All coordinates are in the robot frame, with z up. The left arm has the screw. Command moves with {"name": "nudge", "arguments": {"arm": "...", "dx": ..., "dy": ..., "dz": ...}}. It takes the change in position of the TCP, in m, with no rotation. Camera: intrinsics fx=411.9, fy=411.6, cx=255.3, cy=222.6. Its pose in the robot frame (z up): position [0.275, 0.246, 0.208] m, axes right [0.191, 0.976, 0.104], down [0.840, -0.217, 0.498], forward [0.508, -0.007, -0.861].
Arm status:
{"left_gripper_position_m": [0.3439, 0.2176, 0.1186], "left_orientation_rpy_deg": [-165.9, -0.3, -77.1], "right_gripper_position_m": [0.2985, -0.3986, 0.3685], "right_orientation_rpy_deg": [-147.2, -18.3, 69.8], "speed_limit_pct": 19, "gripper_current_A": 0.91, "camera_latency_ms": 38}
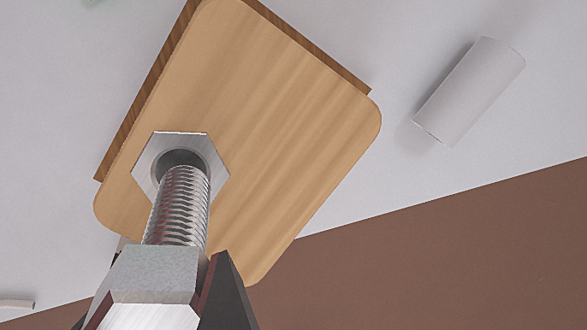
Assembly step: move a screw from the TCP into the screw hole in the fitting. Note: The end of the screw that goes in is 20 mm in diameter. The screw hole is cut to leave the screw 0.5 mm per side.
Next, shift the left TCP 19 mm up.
{"name": "nudge", "arguments": {"arm": "left", "dx": 0.0000, "dy": 0.0000, "dz": 0.0190}}
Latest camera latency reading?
38 ms
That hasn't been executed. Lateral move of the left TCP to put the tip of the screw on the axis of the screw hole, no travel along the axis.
{"name": "nudge", "arguments": {"arm": "left", "dx": -0.0021, "dy": -0.0018, "dz": 0.0000}}
